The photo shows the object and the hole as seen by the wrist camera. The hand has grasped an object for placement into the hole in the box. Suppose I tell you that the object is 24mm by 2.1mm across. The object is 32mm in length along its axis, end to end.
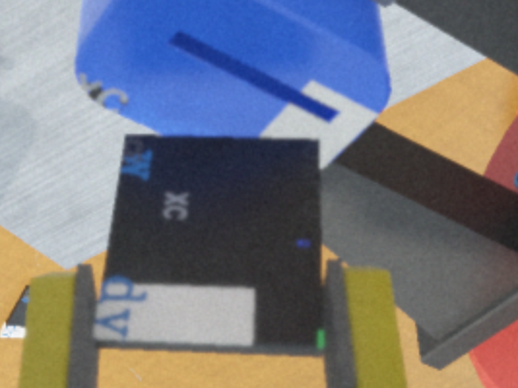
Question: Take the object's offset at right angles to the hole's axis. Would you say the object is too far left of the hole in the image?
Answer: Yes
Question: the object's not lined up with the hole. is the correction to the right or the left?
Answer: to the right
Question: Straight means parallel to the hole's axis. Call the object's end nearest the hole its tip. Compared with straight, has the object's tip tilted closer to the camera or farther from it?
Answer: Farther from the camera.
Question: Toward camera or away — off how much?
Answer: 4.0 mm away from the camera.
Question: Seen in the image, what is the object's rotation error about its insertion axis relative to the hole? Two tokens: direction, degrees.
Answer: anticlockwise 33
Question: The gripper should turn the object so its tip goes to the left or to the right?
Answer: So the tip goes to the left.
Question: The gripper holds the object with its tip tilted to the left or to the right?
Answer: The tip is tilted to the right.
